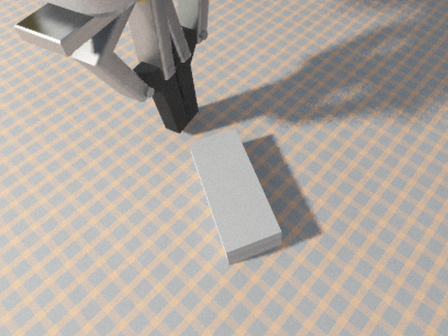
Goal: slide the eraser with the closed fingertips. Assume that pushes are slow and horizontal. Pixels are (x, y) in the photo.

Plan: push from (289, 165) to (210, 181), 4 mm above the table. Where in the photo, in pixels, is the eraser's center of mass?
(232, 191)

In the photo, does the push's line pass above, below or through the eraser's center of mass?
Above it

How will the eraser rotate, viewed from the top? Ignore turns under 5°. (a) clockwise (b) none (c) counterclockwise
c
